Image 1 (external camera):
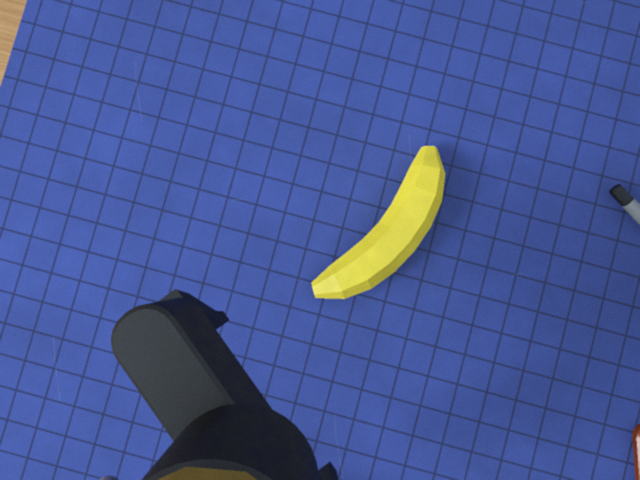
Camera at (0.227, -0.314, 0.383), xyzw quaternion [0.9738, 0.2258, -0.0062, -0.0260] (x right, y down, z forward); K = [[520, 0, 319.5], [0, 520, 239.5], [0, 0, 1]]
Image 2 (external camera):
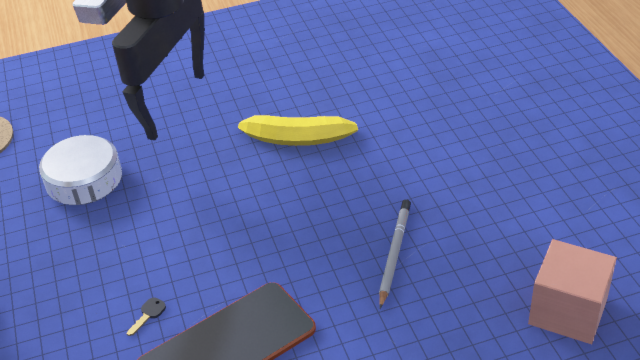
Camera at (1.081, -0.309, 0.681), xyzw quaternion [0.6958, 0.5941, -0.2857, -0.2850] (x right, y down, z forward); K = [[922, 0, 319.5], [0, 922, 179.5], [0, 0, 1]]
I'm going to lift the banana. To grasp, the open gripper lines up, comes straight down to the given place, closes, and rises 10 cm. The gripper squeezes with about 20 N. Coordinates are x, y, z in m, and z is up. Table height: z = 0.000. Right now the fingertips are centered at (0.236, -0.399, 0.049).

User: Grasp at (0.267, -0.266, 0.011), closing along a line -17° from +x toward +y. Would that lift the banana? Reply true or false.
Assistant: true
